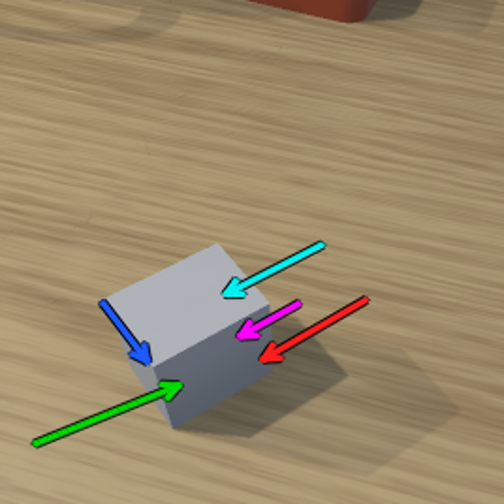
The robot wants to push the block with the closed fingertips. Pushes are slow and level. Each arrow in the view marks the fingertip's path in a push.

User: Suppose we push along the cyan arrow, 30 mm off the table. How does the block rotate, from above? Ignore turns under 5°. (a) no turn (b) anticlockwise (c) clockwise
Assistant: a
